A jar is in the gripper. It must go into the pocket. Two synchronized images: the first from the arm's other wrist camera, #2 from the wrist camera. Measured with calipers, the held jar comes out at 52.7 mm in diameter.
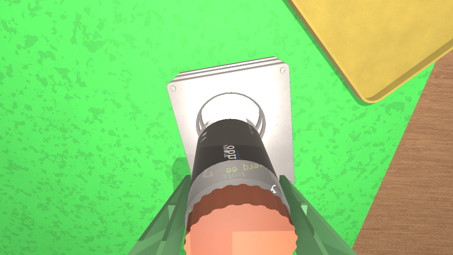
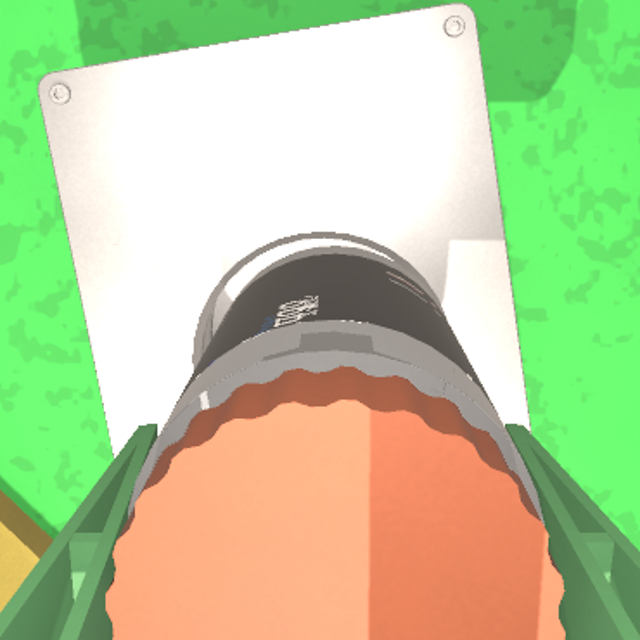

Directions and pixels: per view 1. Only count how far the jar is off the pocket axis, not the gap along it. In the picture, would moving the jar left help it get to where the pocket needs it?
No
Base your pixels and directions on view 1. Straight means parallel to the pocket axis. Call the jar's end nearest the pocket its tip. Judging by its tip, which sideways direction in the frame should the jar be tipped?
Right
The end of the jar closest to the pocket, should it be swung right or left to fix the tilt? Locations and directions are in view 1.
It should be swung right.
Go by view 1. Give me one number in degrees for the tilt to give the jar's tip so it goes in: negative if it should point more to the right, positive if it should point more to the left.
-3°
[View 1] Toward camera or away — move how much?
5.7 mm toward the camera.
